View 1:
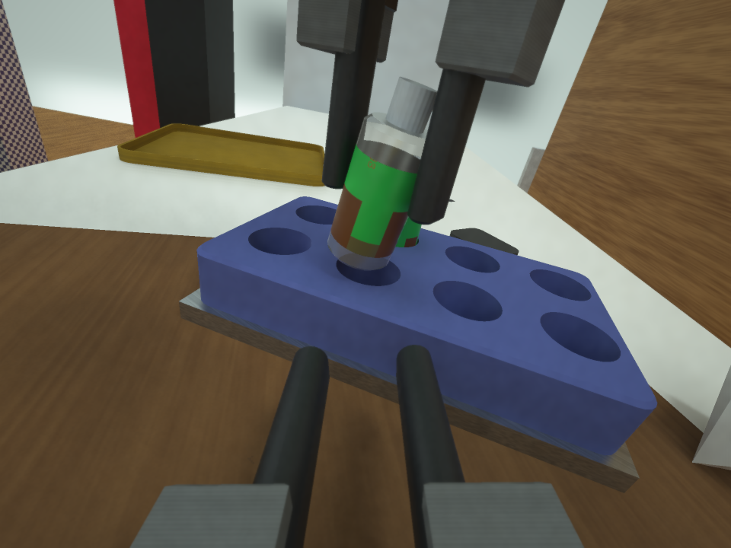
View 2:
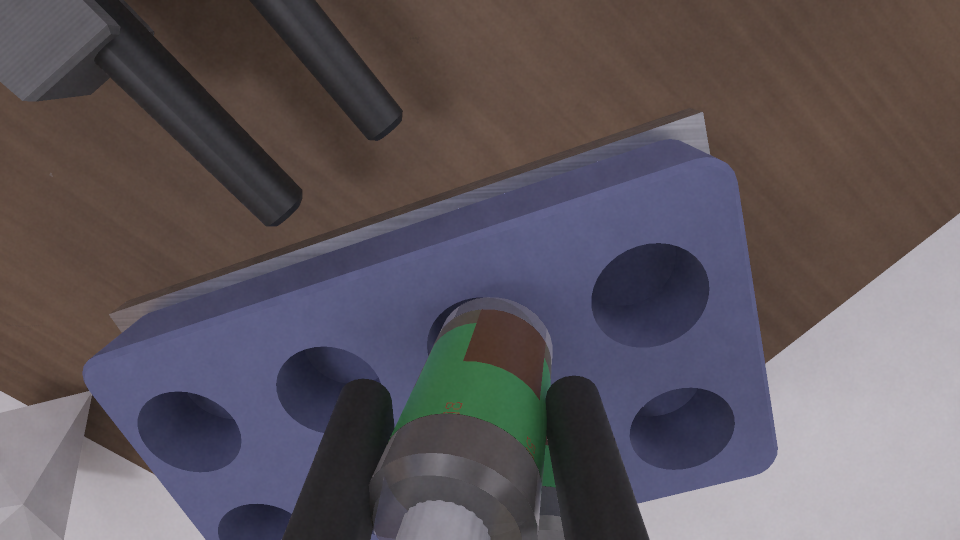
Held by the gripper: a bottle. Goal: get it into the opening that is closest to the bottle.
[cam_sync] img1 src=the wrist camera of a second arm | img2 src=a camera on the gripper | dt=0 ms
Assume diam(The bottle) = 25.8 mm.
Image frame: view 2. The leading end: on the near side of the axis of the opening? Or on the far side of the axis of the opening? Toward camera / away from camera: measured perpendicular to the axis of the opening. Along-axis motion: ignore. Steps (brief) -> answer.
View 2: leading end at (496, 343), opening at (482, 347)
View 1: leading end at (357, 253), opening at (368, 268)
Let g be the gap along the axis, d the offset away from view 2's camera, and s the offset to the right in view 2
s ≈ 3.4 mm
In view 2 it looks -0.9 mm out along the axis: 0.53 g + 0.85 d - 0.02 s = -0.9
In view 1 it looks 4.8 mm out along the axis: 0.88 g + 0.41 d + 0.24 s = 4.8
Solving: g = 7.0 mm, d = -5.4 mm
=> near side
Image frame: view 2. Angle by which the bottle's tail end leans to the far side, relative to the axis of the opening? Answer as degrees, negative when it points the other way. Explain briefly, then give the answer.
If it were straight, the bottle would be seen about 32° from end-on
It's seen about 33° from end-on
Its tail end leans 33 - 32 = 1° to the far side, so its leading end points to the near side
=> +1
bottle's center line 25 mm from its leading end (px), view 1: (377, 197)
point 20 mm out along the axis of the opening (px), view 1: (377, 224)
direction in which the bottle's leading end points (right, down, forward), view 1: [-0.31, 0.77, 0.56]
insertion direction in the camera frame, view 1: [-0.17, 0.85, 0.49]
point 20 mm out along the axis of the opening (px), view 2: (483, 397)
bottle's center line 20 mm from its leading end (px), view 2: (481, 397)
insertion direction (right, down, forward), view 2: [0.01, -0.40, 0.92]
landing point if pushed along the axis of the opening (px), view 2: (495, 327)
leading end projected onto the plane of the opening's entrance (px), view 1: (354, 268)
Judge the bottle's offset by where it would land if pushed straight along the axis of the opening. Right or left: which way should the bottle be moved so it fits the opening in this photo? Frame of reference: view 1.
right
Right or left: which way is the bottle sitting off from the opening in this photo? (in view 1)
left
